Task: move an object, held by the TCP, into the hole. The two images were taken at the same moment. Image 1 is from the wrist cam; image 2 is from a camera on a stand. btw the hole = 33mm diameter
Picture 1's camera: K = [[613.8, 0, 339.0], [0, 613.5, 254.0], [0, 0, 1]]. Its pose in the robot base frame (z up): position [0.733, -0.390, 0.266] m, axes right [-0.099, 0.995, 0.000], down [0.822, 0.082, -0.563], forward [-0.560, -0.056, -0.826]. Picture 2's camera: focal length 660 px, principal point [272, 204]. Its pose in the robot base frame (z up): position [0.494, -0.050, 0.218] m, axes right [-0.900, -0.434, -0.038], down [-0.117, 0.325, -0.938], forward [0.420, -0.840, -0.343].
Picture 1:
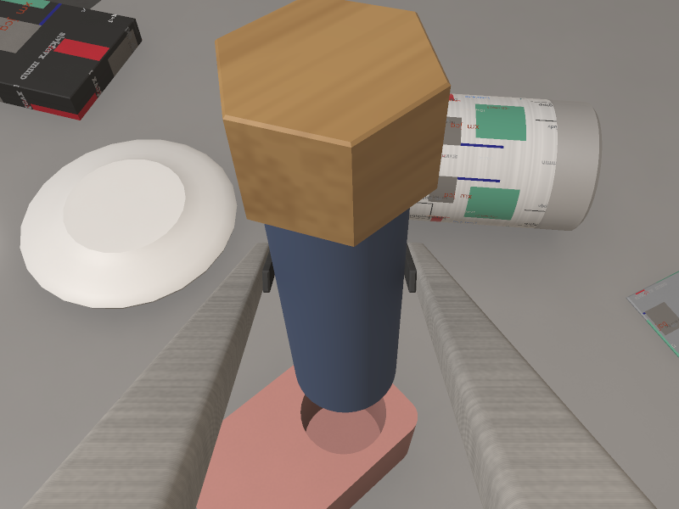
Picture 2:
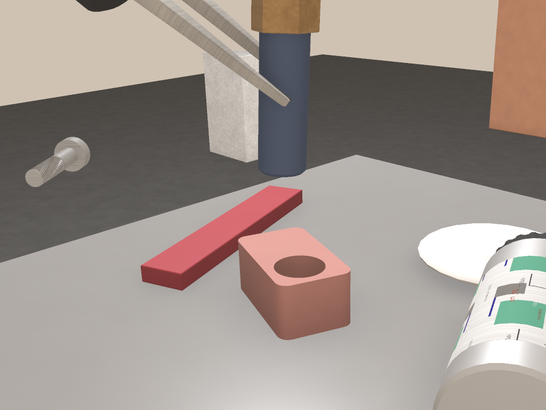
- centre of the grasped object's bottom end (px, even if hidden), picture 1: [345, 367]
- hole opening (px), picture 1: [343, 411]
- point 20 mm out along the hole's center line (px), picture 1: [343, 391]
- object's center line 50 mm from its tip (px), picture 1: [339, 268]
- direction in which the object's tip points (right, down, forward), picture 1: [0.04, 0.60, 0.80]
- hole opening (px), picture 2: [299, 266]
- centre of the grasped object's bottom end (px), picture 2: [282, 171]
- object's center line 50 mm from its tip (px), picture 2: [283, 88]
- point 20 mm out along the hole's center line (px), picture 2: [298, 237]
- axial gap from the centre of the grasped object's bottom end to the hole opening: 62 mm
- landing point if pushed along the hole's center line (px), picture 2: [285, 264]
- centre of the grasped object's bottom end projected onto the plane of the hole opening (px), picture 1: [344, 435]
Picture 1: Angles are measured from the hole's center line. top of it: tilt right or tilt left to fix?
right
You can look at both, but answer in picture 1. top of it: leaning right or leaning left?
left
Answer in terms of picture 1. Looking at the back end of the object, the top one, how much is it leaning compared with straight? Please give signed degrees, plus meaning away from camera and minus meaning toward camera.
+3°
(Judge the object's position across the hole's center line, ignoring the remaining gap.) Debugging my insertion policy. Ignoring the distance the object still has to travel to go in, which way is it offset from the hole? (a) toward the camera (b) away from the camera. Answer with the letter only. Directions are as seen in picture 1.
a
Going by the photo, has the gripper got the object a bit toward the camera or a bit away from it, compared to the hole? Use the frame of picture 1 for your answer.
A bit toward the camera, 10 mm.
